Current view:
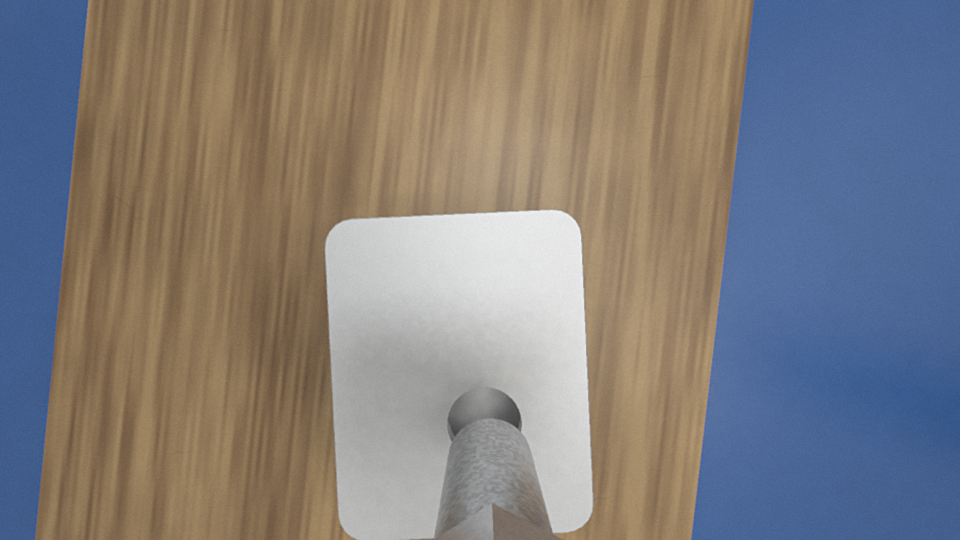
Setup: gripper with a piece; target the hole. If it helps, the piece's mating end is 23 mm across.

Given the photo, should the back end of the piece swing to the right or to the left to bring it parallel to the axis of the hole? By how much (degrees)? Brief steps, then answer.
Tip at (489, 457)
30 mm back along its center line: (492, 521)
If it were straight, that would be at (492, 521)
The difference has a component of 0.0 px to the left
At about 4.81 px/mm, that's 0.0 / 4.81 = 0.0 mm
Its back end leans asin(0.0 / 30) = 0° that way
Final answer: 0°
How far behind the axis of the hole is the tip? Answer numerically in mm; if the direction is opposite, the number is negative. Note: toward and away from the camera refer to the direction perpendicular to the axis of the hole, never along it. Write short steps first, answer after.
Tip at (489, 457), hole at (484, 424)
Gap along the axis ≈ 18.7 mm
Pushed straight in, it lands at (488, 431)
Its miss has a component of 7.0 px away from the viewer
Scale that way ≈ 3.11 px/mm
Offset = 7.0 / 3.11 = 2.3 mm
Final answer: 2.3
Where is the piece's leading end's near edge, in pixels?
(488, 423)
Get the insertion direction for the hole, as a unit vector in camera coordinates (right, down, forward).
[0.00, -0.01, 1.00]
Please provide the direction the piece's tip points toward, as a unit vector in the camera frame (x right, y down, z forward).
[0.00, -0.01, 1.00]
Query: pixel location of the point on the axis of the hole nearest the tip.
(485, 449)
